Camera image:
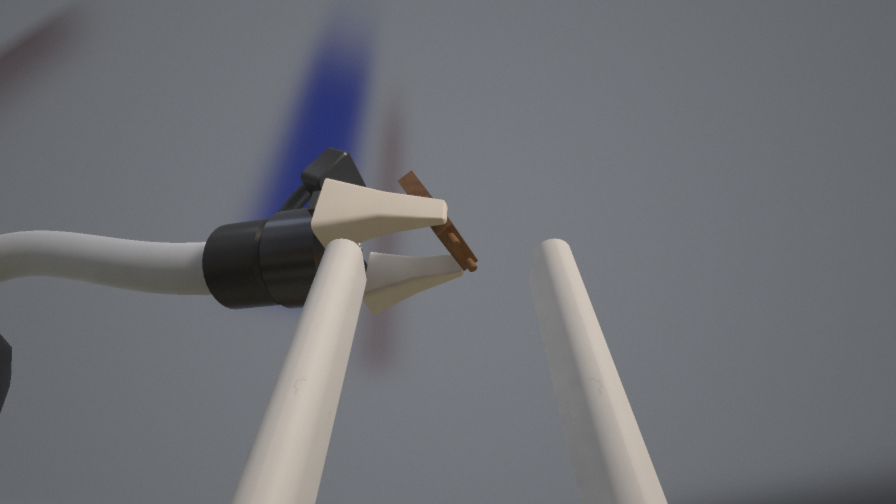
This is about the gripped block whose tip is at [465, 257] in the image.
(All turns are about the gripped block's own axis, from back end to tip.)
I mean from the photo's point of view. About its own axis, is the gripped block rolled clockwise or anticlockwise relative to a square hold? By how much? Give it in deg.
11 degrees anticlockwise

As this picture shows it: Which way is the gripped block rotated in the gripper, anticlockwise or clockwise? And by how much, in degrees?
11 degrees anticlockwise

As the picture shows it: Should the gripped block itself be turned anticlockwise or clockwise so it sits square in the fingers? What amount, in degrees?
11 degrees clockwise
